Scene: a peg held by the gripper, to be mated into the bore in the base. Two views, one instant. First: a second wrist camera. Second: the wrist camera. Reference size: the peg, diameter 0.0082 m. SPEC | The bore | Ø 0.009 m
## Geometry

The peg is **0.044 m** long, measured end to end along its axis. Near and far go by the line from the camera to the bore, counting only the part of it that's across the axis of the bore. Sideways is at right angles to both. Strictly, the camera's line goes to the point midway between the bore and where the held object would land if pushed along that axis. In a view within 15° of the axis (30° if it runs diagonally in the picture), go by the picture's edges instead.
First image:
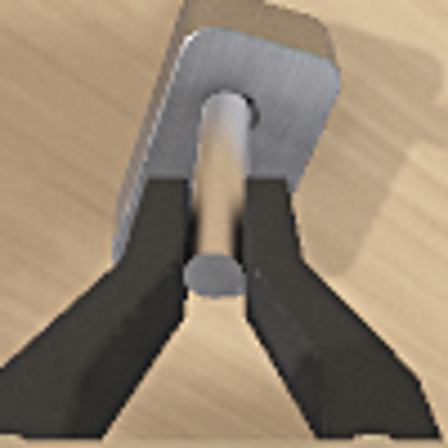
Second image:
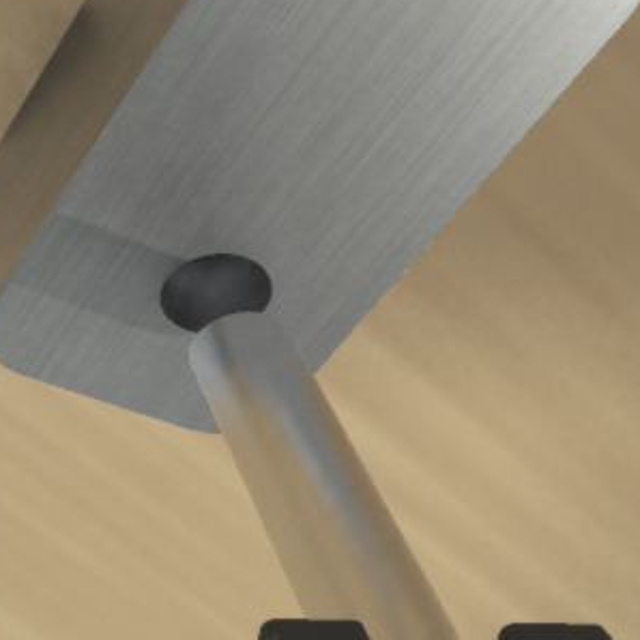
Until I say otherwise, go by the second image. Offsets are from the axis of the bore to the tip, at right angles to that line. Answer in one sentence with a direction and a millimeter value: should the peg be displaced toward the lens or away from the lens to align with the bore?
It should be displaced 2.9 mm toward the lens.

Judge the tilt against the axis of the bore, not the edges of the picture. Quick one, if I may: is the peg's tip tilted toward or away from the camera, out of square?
Toward

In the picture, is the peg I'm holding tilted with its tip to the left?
Yes
